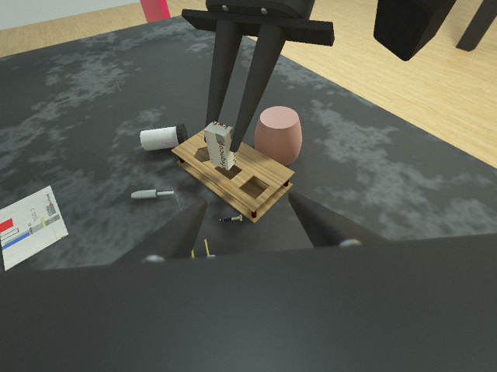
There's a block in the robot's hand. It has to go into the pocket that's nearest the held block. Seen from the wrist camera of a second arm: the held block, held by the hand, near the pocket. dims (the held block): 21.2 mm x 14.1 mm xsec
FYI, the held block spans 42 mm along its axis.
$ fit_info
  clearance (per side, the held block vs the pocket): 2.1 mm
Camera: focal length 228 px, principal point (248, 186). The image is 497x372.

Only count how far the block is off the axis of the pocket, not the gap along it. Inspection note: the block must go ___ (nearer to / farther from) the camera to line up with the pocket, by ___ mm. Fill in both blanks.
Farther from, 3 mm
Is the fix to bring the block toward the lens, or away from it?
Away from the lens, 3 mm.
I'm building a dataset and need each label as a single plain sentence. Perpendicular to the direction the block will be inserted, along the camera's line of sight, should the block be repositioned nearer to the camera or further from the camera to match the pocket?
It should be repositioned further from the camera.
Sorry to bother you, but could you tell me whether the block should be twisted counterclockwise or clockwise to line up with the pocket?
Clockwise
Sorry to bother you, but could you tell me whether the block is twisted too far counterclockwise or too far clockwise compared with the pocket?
Counterclockwise
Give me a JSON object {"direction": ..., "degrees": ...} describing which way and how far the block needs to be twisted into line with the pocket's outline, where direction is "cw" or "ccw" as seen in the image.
{"direction": "cw", "degrees": 13}
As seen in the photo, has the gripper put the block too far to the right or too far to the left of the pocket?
It has put it too far to the left.
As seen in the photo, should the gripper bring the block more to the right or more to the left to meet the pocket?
It should bring it more to the right.
